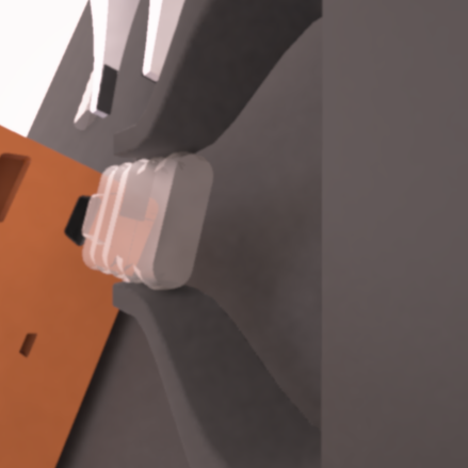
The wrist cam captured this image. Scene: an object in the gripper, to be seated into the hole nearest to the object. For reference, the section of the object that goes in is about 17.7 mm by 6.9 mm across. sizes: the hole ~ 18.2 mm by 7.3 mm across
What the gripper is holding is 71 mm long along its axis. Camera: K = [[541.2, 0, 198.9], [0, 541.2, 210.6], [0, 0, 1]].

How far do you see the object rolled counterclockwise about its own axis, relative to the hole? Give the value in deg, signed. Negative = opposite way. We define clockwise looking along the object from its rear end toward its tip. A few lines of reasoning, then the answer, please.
Across its tip, its midline runs from (88, 235) to (98, 198)
Matched to the hole, that would run from (85, 234) to (100, 199)
So it's rolled about 9° counterclockwise
Answer: 9
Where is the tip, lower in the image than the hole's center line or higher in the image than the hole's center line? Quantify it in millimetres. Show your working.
Tip at (93, 216), hole at (82, 218)
Gap along the axis ≈ 15.6 mm
Pushed straight in, it lands at (81, 216)
Its miss has a component of 2.0 px up in the image
Scale that way ≈ 2.7 px/mm
Offset = 2.0 / 2.7 = 0.7 mm
Answer: higher, 0.7 mm
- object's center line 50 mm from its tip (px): (148, 219)
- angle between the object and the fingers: 1 degree
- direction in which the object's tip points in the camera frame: [-0.46, 0.00, 0.89]
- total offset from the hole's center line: 0.8 mm
